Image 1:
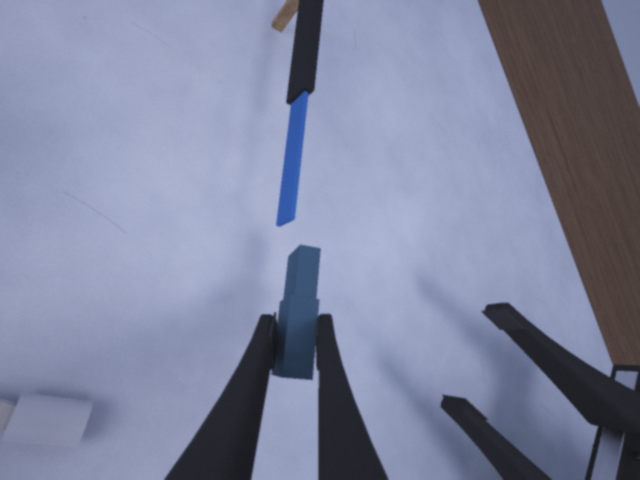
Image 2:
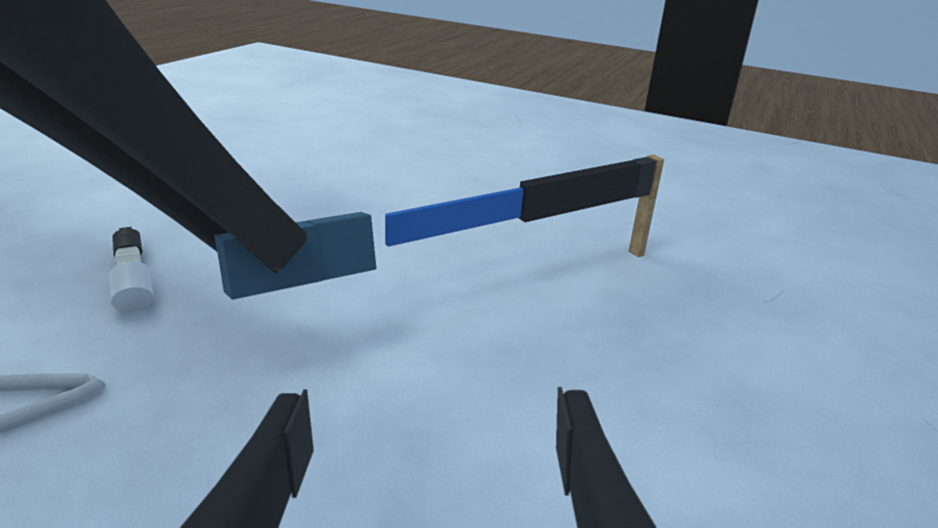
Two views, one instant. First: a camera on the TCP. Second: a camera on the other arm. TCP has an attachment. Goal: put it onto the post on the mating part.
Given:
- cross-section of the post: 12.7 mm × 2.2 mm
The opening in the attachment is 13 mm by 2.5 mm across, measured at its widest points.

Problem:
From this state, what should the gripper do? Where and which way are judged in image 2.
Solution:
Roll the attachment 16° clockwise, as seen from its back end. Move the attachment 2.2 mm up in the image and 9.1 mm away from the camera. Then slide it straight on.

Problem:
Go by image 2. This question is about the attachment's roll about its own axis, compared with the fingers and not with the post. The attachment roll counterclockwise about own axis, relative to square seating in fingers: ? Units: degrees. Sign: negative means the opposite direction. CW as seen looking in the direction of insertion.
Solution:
-19
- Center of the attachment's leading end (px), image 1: x=303, y=252
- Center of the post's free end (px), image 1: x=285, y=223
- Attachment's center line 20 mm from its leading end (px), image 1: x=298, y=299
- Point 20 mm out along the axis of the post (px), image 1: x=279, y=270
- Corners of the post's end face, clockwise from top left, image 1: x=277, y=226, x=290, y=220, x=293, y=220, x=279, y=227
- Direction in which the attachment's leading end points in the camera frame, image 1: [0.09, -0.95, 0.30]
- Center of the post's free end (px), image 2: x=385, y=230
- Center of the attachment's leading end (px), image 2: x=369, y=240
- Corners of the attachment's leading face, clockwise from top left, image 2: x=361, y=211, x=371, y=214, x=377, y=269, x=366, y=265
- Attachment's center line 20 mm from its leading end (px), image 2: x=314, y=250
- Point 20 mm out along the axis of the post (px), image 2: x=334, y=241
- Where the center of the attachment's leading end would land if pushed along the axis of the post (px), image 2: x=396, y=234
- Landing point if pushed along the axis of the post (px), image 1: x=306, y=227

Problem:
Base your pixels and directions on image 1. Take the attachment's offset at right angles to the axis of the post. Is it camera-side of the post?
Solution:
No.

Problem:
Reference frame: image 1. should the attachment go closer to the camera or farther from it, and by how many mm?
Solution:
closer to the camera, 2.2 mm
